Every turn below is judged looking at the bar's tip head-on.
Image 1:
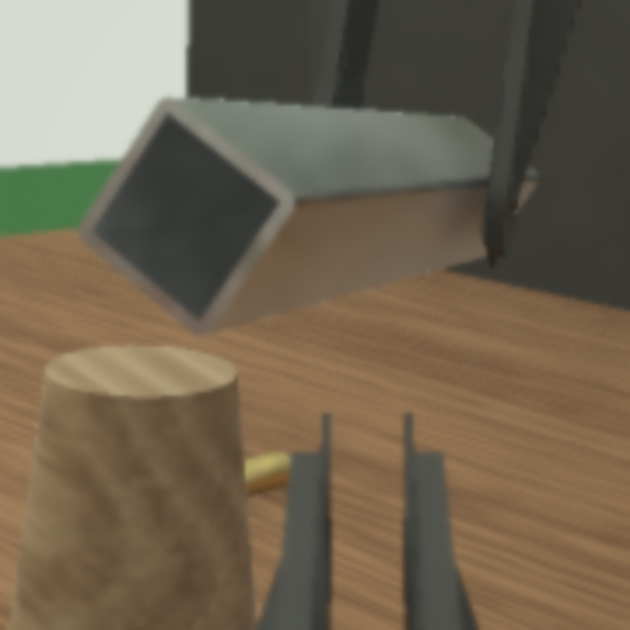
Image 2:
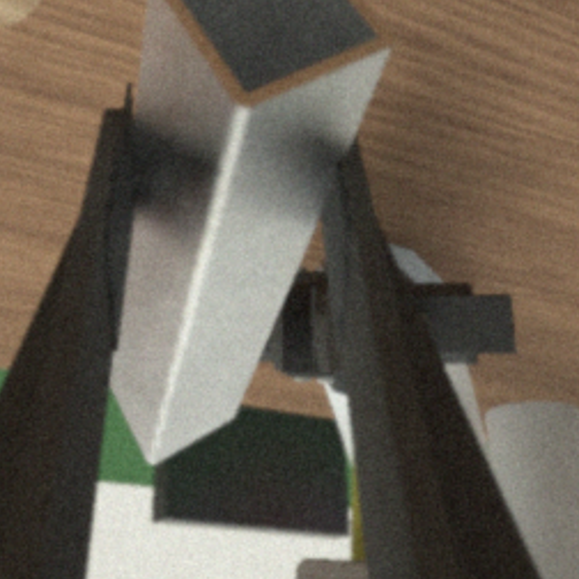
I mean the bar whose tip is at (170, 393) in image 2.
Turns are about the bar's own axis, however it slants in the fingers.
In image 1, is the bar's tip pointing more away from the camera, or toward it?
toward
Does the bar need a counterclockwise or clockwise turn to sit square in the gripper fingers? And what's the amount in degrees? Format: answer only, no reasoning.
counterclockwise, 30.8 degrees
